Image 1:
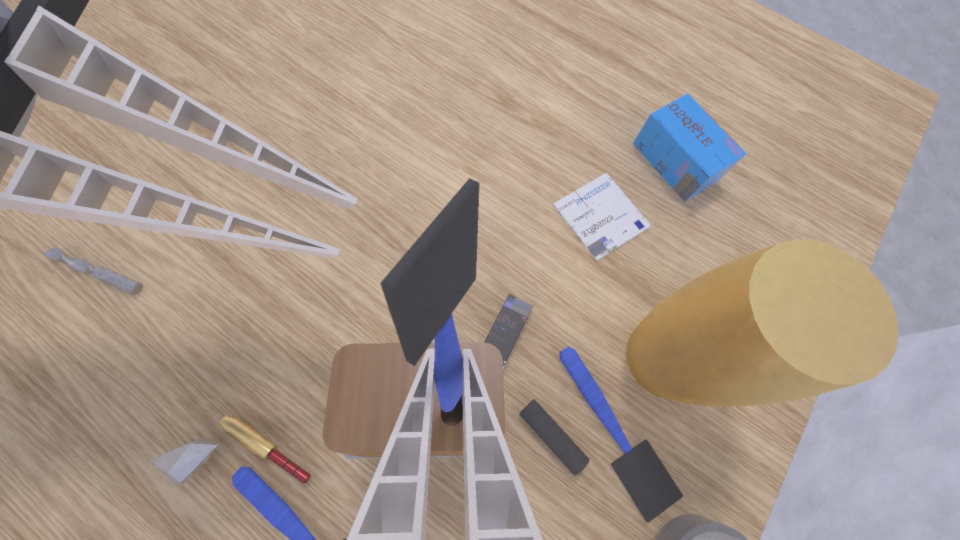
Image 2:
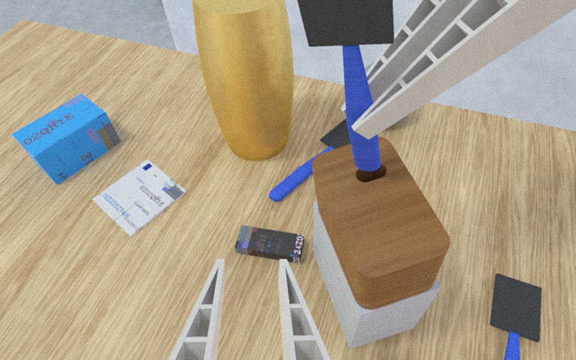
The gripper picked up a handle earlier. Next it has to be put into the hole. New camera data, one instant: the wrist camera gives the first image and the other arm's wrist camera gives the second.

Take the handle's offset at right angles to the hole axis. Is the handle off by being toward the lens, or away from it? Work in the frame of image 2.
Toward the lens, 0.8 mm.

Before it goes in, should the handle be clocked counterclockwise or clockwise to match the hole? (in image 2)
counterclockwise

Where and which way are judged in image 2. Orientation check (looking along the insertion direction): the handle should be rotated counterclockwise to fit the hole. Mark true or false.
True

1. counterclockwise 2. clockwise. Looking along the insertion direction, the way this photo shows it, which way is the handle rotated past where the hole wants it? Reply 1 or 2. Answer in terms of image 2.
2

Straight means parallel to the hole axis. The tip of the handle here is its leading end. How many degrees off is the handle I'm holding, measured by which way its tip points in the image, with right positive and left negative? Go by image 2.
5.9°

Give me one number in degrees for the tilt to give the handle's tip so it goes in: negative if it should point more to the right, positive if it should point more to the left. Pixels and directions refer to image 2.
+5.9°

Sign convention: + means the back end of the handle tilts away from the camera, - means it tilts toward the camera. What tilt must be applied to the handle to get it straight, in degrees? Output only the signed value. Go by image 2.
+3.2

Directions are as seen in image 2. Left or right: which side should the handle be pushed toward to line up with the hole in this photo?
right

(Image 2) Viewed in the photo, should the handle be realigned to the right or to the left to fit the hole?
Right

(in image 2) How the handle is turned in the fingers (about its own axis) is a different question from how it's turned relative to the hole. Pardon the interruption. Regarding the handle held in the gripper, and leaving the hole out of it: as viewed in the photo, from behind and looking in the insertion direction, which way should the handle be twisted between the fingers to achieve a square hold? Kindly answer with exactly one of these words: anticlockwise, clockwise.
anticlockwise

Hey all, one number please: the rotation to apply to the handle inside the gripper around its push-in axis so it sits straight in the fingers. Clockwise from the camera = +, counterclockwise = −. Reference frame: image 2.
-31.8°

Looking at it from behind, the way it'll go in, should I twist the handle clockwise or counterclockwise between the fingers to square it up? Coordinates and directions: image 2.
counterclockwise
